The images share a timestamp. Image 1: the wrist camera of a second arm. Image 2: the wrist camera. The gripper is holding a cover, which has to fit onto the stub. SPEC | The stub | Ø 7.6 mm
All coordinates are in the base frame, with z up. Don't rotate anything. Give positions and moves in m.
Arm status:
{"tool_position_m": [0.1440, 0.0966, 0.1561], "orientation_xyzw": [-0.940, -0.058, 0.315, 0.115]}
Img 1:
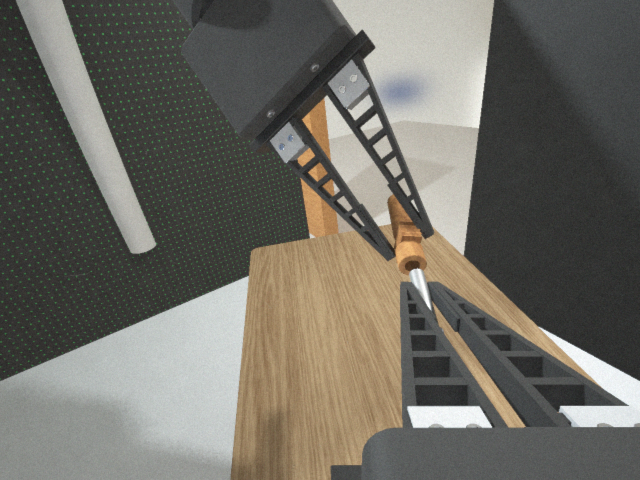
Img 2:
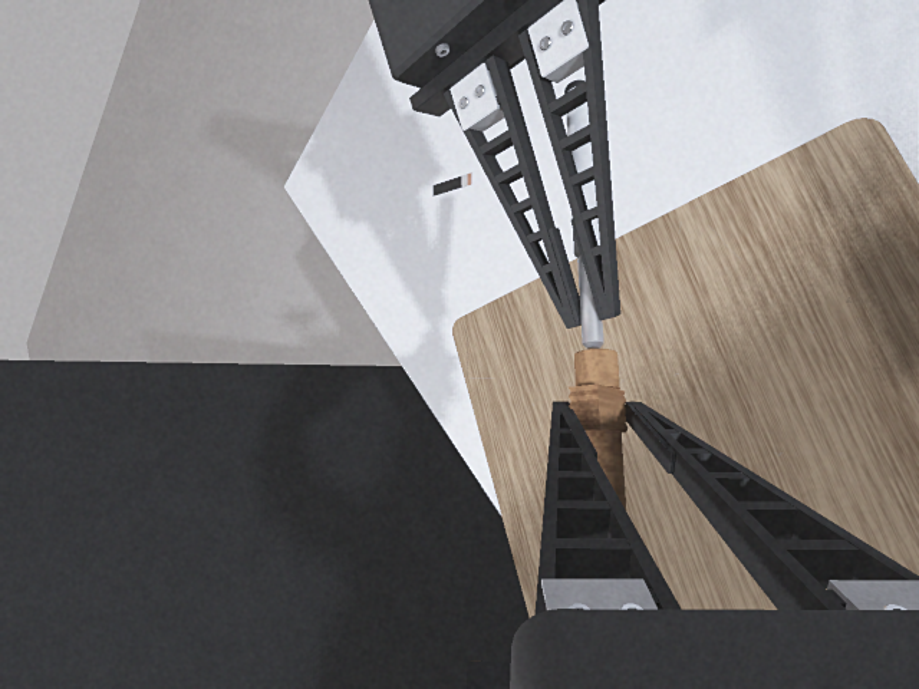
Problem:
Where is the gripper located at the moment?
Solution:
[0.1440, 0.0966, 0.1561]
